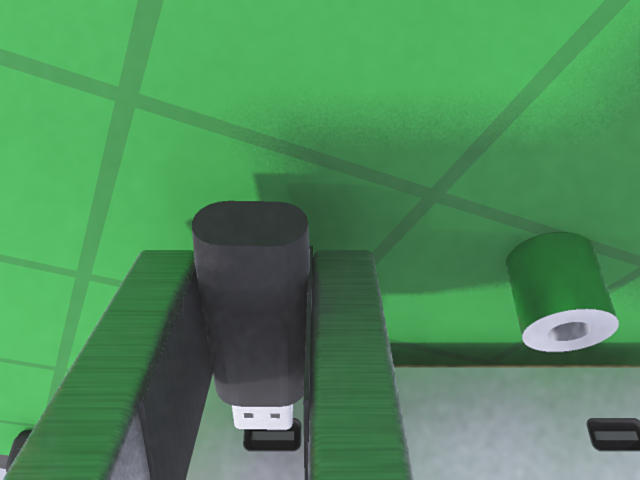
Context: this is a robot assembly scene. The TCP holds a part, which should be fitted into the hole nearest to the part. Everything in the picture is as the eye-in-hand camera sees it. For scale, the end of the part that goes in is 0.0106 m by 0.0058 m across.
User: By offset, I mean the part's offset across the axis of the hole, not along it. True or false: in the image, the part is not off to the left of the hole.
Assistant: False
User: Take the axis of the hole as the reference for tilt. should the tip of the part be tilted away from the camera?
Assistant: yes
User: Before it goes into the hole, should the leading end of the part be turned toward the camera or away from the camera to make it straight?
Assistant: away
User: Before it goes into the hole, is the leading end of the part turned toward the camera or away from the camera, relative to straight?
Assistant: toward
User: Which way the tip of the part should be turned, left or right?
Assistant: It should be turned to the right.
